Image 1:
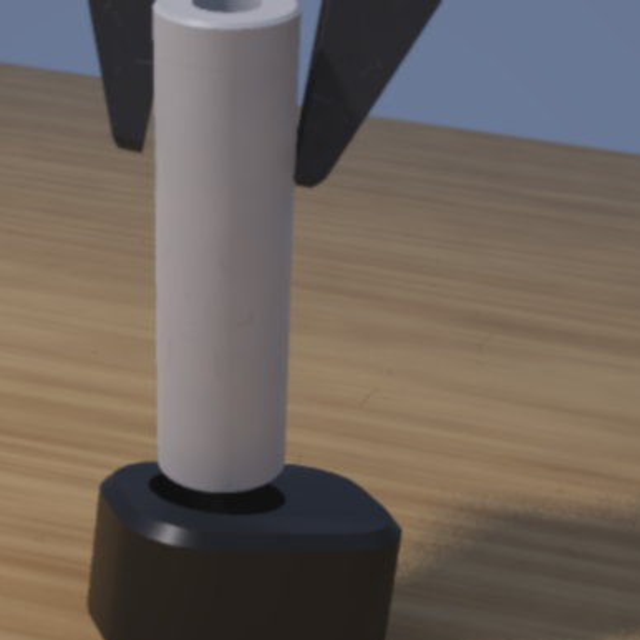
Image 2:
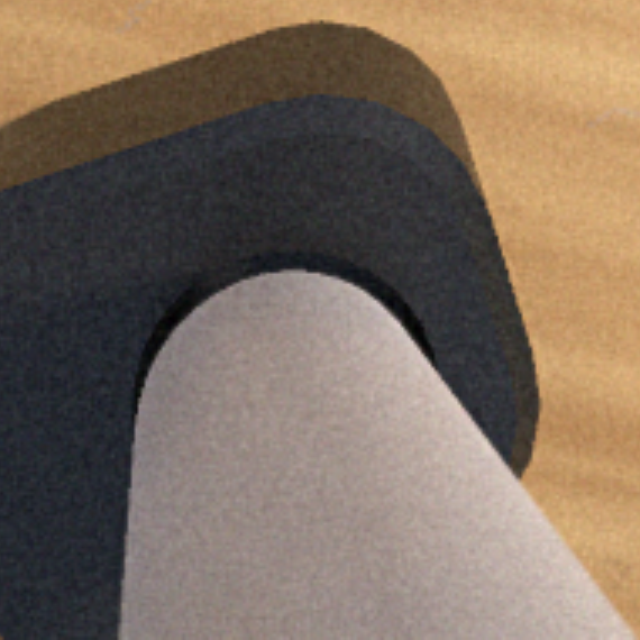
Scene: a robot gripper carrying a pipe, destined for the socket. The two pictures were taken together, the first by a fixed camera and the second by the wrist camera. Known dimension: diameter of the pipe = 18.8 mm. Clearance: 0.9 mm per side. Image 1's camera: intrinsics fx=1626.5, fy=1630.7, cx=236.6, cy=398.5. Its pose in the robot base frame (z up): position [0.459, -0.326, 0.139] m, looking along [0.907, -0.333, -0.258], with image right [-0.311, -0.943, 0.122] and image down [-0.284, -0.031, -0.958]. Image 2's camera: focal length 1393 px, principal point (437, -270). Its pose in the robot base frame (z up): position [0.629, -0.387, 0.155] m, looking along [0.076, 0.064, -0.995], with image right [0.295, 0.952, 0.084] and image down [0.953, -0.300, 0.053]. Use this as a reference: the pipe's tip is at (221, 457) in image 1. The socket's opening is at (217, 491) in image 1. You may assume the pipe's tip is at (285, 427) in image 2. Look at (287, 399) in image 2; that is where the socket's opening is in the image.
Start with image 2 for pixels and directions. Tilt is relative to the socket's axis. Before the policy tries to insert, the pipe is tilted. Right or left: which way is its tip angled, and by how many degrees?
Left, 5 degrees
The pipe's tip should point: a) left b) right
b
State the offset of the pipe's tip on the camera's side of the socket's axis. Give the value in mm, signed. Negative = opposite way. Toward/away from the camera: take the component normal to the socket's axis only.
1
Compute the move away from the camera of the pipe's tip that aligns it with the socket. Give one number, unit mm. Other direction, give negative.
1
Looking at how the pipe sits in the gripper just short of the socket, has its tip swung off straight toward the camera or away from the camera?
Its tip has swung 15° away from the camera.
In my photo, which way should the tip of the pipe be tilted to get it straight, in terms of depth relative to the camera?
Toward the camera
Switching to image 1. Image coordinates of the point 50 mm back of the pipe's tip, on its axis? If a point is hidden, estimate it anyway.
(225, 134)
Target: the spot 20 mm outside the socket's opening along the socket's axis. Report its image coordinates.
(233, 361)
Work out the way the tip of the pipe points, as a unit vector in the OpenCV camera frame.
[-0.02, 0.87, 0.49]
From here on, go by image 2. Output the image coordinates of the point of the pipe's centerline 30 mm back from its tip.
(343, 628)
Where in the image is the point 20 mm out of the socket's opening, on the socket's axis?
(278, 599)
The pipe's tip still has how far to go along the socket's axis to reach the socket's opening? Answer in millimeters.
6 mm
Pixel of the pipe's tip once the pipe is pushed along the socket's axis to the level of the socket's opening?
(287, 381)
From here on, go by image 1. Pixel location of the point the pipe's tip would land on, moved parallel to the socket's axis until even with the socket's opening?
(217, 493)
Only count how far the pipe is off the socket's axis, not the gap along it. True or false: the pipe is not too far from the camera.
True
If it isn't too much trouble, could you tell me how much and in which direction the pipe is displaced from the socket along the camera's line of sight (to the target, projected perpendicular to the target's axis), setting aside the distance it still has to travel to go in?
1 mm toward the camera
